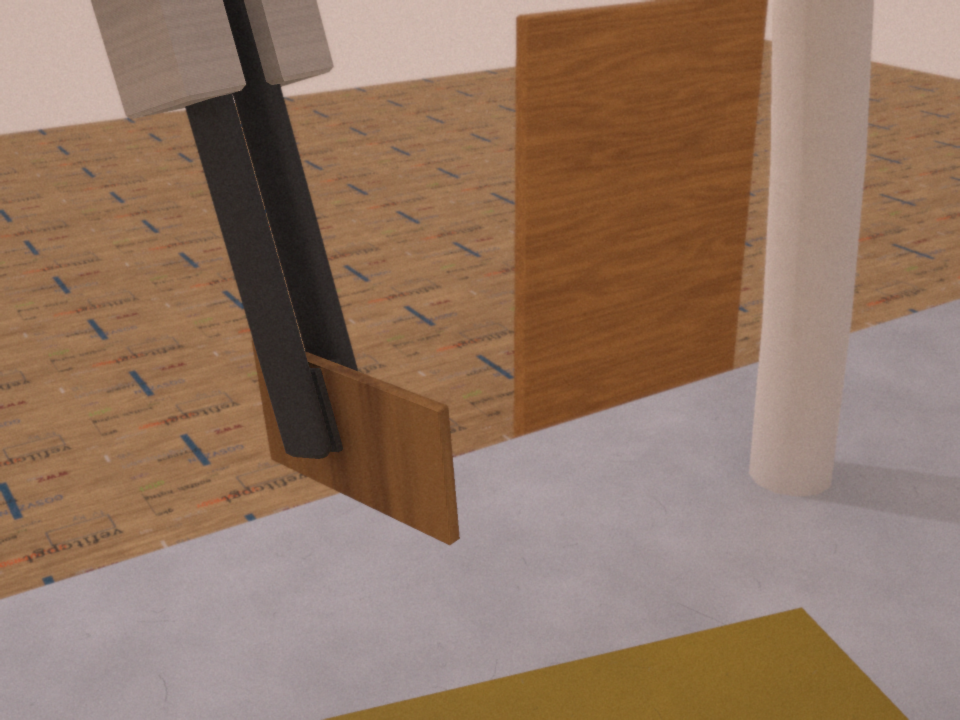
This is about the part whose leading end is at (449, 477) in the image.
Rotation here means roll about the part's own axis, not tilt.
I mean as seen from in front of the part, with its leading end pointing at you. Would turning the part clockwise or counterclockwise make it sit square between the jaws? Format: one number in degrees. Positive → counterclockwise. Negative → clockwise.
-3
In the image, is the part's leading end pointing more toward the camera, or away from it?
Toward
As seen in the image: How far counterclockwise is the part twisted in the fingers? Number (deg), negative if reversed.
3
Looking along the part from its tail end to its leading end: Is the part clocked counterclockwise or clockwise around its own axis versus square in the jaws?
Clockwise
